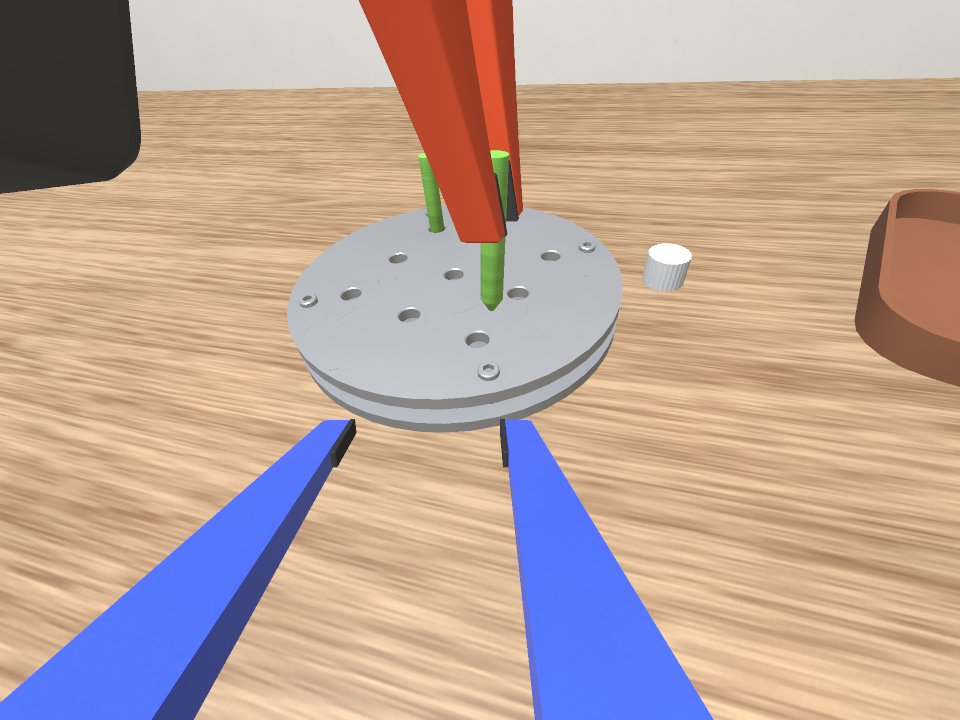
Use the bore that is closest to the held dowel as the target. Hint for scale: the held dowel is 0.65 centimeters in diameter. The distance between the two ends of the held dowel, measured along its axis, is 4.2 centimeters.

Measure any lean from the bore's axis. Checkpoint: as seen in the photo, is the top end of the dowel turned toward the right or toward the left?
right
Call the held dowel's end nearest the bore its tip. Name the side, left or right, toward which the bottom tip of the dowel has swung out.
left
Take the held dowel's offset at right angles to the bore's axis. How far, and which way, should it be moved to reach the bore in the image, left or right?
5 mm left
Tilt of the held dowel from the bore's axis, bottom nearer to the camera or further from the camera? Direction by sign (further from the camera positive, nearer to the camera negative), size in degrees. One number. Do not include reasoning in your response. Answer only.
-4
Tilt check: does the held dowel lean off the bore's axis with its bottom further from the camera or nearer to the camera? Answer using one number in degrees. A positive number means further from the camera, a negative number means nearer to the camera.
-4
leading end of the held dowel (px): (491, 309)
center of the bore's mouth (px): (477, 339)
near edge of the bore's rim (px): (477, 346)
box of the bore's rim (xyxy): [465, 331, 489, 346]
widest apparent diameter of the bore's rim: 23 px
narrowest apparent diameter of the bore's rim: 16 px
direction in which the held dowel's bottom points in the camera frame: [0.00, 0.76, 0.65]
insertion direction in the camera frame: [0.07, 0.71, 0.70]
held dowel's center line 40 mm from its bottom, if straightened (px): (483, 169)
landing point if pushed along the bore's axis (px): (493, 340)
